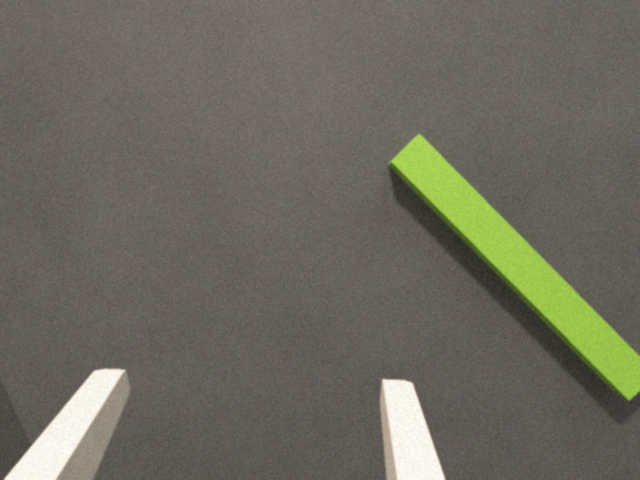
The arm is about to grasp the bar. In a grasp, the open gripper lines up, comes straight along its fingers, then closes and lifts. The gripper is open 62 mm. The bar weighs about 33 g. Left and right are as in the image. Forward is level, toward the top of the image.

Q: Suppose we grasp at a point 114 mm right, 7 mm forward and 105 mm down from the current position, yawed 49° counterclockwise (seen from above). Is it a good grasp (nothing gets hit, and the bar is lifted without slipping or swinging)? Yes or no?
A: Yes

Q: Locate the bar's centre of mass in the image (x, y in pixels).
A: [519, 267]
